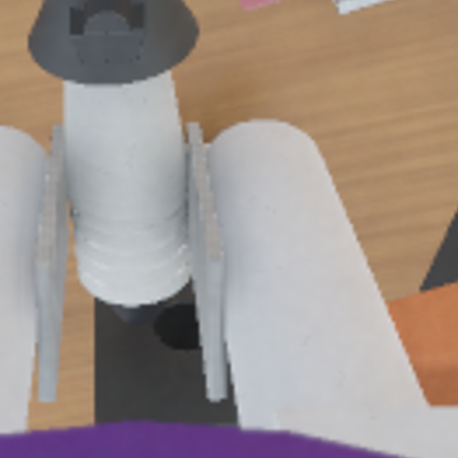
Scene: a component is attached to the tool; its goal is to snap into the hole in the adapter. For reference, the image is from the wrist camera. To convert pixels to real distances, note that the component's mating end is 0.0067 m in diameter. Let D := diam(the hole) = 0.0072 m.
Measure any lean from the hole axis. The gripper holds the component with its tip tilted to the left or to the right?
The tip is tilted to the right.
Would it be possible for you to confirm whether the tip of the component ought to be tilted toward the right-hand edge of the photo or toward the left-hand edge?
It ought to be tilted toward the left-hand edge.
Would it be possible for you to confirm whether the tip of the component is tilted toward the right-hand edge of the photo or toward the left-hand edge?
It is tilted toward the right-hand edge.
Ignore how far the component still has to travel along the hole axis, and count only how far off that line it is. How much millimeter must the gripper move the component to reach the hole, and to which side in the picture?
5.0 mm to the right
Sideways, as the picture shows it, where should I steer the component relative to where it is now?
Further right
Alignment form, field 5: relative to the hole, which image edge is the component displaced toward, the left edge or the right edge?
Left edge
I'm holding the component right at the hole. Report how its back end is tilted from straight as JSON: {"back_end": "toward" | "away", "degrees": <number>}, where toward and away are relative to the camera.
{"back_end": "away", "degrees": 3}
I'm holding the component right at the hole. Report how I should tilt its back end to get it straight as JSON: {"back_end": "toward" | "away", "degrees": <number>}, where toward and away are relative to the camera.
{"back_end": "toward", "degrees": 3}
